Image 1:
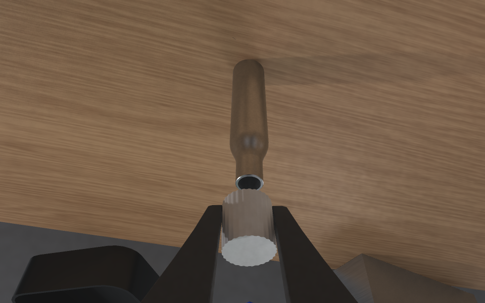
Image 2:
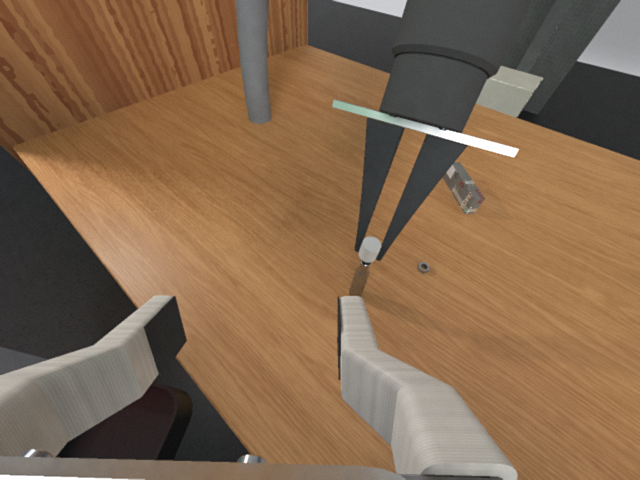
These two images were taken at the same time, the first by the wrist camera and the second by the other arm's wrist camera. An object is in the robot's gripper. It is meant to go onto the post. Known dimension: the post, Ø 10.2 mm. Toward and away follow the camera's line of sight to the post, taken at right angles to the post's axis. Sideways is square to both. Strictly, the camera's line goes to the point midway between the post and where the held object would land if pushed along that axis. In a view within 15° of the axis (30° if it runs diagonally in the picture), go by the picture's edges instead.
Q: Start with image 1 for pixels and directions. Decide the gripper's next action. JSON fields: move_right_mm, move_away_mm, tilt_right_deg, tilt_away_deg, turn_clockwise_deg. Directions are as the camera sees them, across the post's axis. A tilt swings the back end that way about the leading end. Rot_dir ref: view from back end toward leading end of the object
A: {"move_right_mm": 0.9, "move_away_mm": 0.6, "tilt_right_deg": -2, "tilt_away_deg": 2, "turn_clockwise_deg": 0}
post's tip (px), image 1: [249, 184]
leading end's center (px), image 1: [246, 205]
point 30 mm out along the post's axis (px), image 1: [250, 259]
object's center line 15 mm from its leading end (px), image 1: [248, 242]
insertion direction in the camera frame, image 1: [0.01, -0.70, 0.71]
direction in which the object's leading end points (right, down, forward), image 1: [-0.03, -0.67, 0.74]
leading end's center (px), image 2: [367, 255]
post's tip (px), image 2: [366, 261]
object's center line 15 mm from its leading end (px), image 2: [371, 245]
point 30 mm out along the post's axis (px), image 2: [372, 243]
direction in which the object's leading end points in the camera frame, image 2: [-0.09, 0.62, 0.78]
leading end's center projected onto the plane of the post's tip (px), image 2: [365, 260]
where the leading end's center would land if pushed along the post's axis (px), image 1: [246, 183]
